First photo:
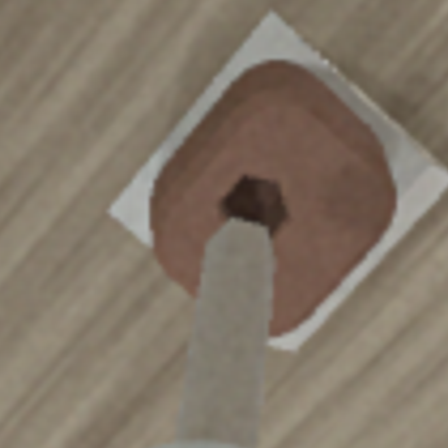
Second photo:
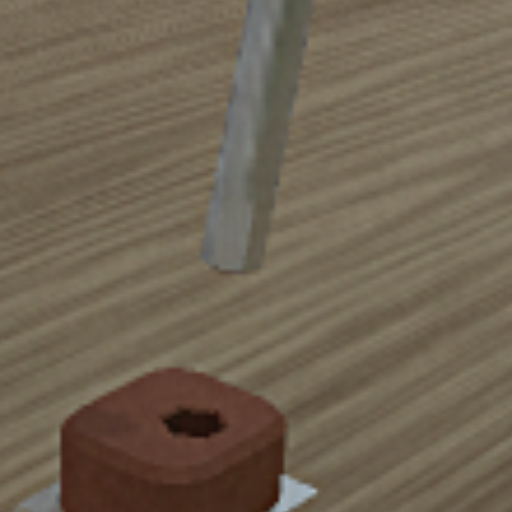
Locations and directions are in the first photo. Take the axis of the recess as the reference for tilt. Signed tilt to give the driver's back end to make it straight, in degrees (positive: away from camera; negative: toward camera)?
-4°
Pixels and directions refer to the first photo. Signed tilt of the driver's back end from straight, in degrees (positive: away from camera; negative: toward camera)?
+4°
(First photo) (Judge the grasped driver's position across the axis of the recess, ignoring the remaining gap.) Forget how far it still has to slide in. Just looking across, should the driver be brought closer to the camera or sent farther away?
farther away
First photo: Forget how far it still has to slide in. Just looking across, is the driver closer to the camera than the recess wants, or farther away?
closer
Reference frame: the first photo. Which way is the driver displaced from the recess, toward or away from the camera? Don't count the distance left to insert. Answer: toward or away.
toward
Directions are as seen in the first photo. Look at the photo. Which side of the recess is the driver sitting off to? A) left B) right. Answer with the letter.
A
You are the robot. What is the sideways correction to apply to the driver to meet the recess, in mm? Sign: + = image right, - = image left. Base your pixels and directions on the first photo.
+2.1 mm
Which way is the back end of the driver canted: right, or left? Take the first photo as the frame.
It's canted left.
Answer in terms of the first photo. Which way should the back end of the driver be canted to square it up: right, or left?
It should be canted right.
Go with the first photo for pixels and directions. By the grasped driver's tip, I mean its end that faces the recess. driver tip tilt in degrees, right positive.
6
